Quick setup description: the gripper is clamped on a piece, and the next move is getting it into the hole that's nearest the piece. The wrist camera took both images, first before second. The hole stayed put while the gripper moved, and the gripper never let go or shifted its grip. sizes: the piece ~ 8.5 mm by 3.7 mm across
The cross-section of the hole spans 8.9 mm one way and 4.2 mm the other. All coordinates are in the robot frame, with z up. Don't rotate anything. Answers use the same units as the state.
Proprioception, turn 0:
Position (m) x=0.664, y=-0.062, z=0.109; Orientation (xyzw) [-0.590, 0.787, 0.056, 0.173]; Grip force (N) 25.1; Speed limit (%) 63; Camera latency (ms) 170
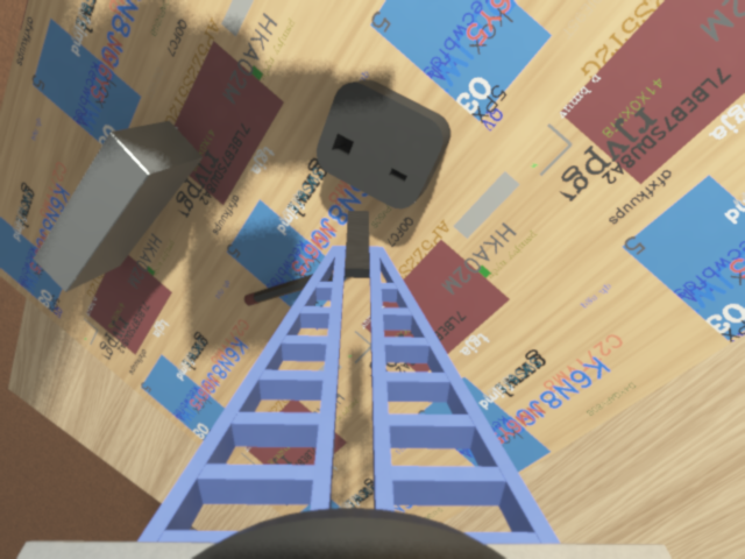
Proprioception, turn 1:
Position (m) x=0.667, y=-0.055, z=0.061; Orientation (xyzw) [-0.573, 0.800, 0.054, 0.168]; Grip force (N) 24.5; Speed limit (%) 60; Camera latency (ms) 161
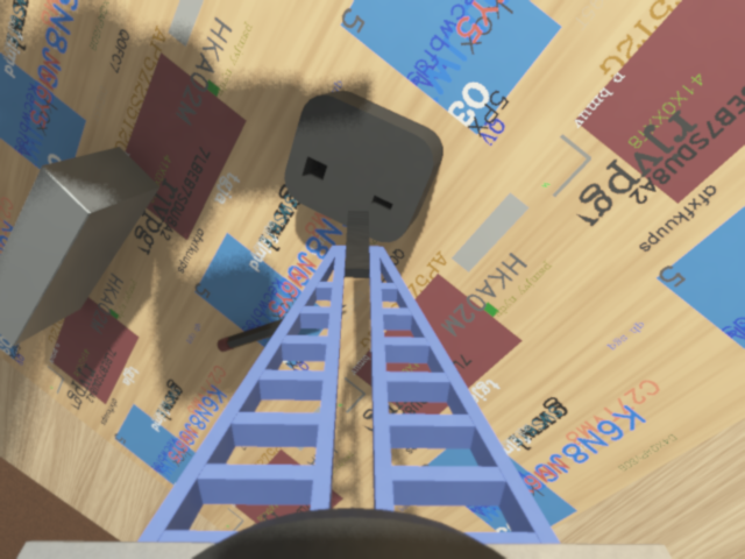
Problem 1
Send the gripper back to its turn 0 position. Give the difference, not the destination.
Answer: x=-0.003, y=-0.007, z=0.048
